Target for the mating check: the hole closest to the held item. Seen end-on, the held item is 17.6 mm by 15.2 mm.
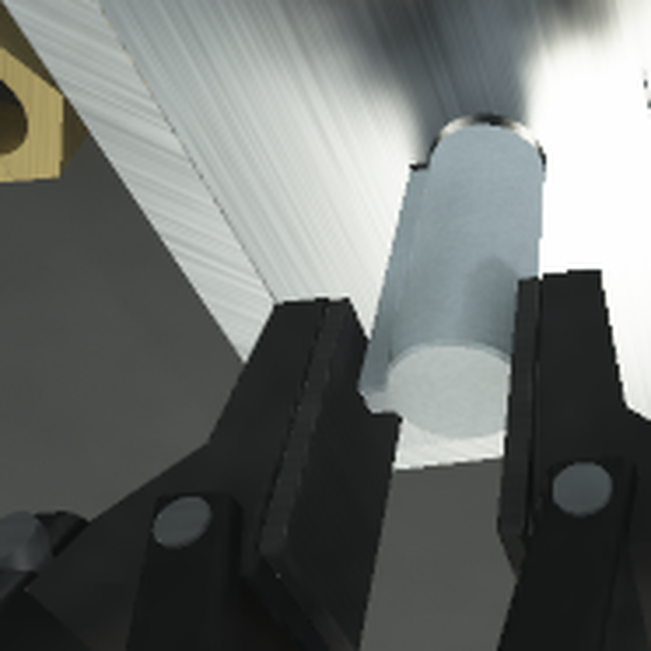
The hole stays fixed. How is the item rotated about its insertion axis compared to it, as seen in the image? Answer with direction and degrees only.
clockwise 3 degrees
